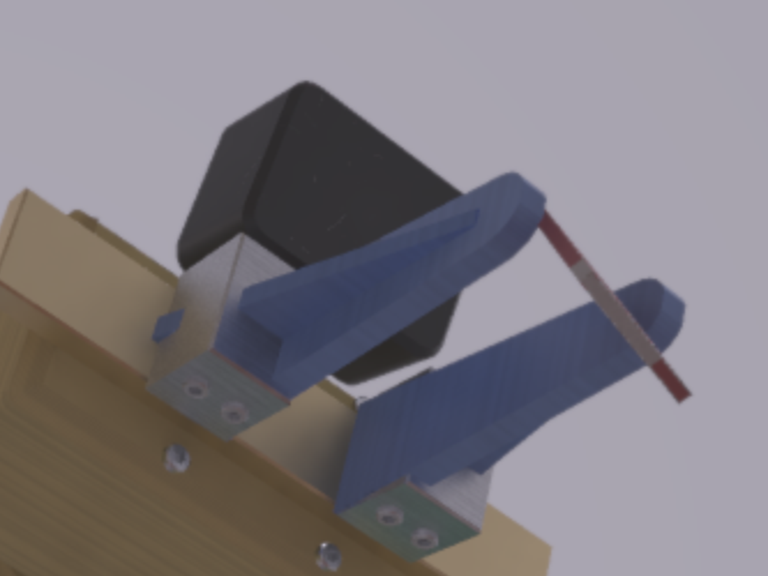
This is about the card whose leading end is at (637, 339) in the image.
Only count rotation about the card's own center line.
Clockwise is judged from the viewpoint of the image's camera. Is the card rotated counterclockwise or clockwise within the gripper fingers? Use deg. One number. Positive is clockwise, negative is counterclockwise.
11
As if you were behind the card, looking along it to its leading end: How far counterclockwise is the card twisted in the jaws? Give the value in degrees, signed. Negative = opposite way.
11
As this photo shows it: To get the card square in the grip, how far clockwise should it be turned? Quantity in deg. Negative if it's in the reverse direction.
-11
